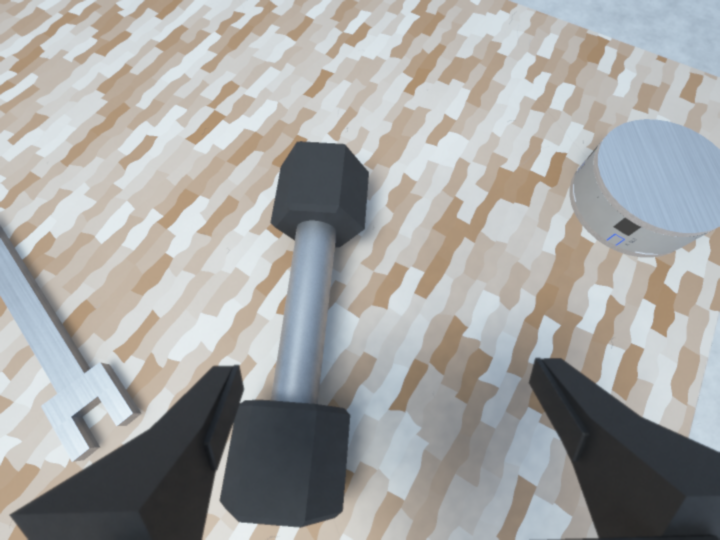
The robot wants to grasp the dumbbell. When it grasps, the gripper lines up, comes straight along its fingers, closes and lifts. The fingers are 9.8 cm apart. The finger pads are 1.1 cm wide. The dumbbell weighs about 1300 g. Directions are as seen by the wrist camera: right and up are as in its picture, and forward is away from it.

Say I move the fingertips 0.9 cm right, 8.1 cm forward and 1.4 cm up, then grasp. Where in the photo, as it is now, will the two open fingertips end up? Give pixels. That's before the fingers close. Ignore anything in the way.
[304, 309] and [482, 305]

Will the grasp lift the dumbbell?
No
